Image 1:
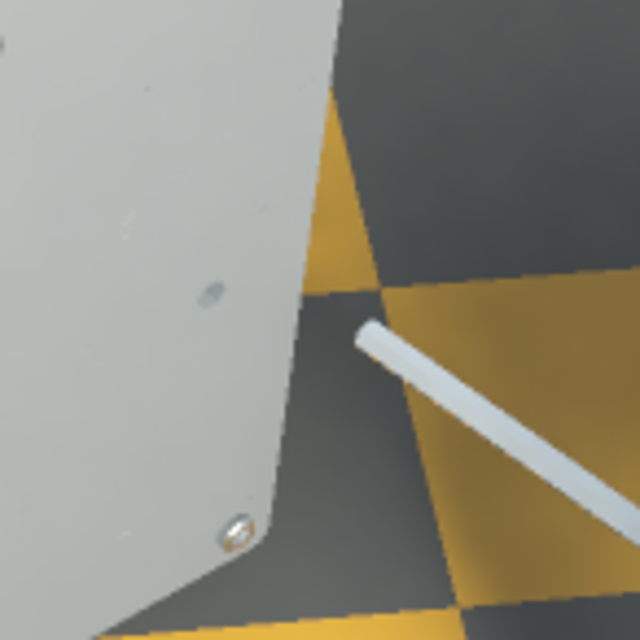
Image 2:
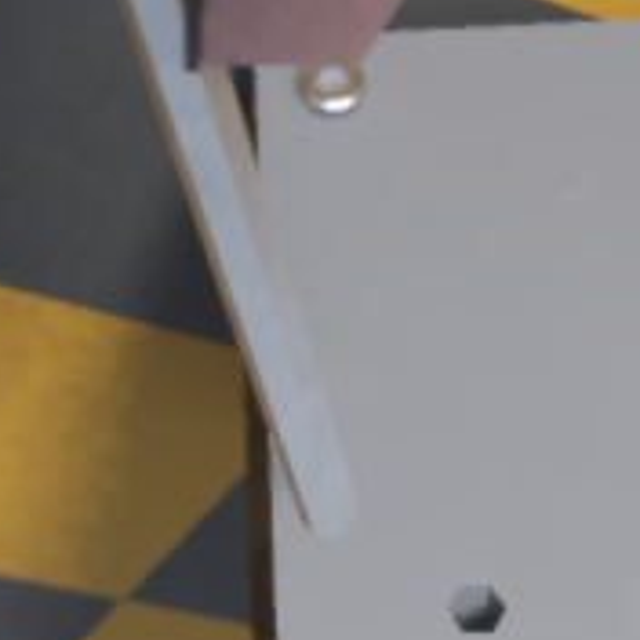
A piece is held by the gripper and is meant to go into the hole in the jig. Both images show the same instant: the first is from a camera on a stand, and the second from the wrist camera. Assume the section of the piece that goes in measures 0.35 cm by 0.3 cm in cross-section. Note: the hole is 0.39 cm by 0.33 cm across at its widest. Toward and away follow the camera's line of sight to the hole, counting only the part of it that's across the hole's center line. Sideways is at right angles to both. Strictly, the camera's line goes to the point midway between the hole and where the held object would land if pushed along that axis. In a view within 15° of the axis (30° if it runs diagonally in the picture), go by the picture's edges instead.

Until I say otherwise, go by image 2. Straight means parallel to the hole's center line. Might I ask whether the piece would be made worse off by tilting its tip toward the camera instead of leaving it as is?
No

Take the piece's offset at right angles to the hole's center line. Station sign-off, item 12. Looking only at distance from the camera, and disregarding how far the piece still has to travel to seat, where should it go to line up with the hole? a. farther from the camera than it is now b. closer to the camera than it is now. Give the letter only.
a

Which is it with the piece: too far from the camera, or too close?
Too close to the camera, 2 mm.

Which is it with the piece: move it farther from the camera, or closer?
Move it farther from the camera, 2 mm.

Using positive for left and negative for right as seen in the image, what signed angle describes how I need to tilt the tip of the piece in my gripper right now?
10°

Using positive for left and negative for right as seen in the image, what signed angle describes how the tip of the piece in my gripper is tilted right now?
-10°

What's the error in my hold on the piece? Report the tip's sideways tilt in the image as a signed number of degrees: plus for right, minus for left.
10°

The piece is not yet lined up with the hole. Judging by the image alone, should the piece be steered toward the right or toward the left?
Toward the right

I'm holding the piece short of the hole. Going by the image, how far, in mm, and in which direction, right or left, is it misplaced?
9 mm, left

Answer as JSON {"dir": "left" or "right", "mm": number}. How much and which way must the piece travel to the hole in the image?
{"dir": "right", "mm": 9}
